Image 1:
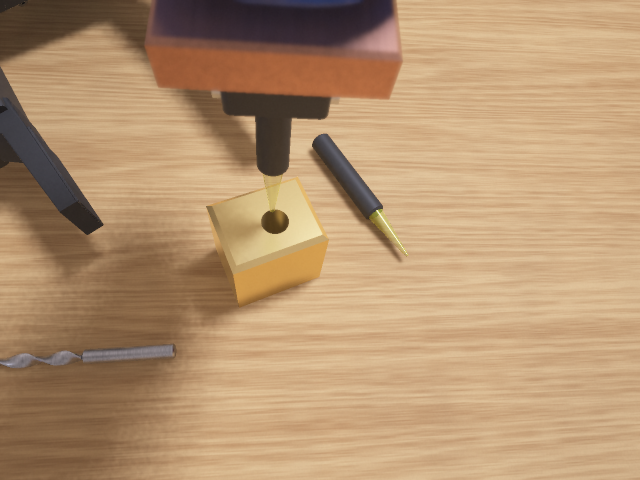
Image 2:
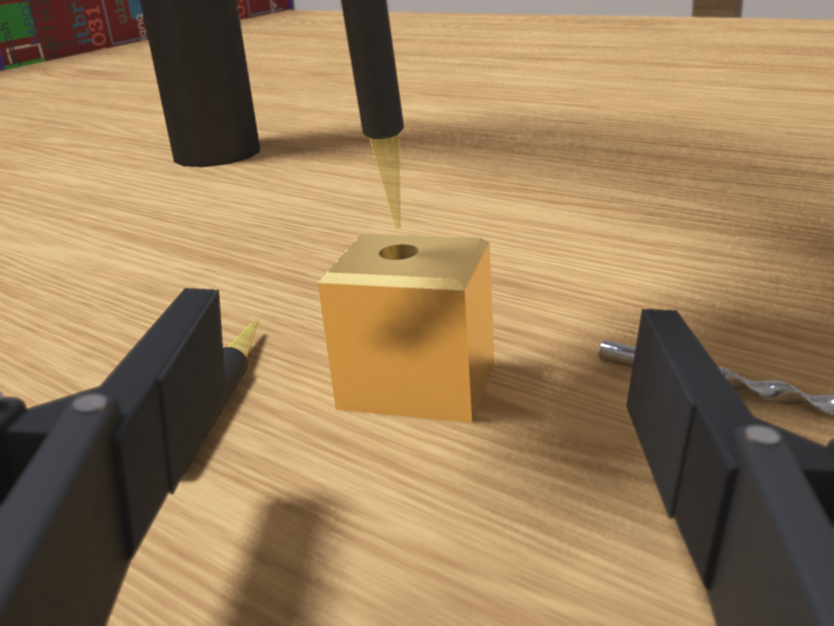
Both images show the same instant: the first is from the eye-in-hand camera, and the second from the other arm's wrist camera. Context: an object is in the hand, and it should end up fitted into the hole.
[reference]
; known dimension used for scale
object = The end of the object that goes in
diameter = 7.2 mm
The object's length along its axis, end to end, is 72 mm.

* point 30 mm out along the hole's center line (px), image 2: (387, 134)
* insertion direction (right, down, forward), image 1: [-0.10, 0.43, 0.89]
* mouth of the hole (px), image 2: (398, 251)
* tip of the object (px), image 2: (398, 227)
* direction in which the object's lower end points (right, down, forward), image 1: [-0.10, 0.51, 0.86]
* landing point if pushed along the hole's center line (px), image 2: (400, 253)
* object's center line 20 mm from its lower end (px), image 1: (272, 174)
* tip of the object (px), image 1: (272, 210)
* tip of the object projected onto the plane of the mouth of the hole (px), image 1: (272, 220)
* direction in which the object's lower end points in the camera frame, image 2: [0.13, 0.86, 0.50]
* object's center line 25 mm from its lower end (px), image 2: (383, 130)
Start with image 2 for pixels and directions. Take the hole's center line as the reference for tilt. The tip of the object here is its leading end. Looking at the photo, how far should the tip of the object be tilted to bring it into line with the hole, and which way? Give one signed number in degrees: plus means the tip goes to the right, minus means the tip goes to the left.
-3°
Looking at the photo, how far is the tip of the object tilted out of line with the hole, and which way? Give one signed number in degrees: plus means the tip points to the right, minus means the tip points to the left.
3°
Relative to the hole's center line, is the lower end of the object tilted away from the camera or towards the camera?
away
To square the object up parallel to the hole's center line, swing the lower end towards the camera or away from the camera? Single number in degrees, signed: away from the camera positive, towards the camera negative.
-3
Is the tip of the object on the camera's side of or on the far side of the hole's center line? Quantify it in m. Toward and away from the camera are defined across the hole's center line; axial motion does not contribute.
0.001 m to the camera's side
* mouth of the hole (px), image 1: (275, 221)
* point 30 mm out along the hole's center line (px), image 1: (276, 174)
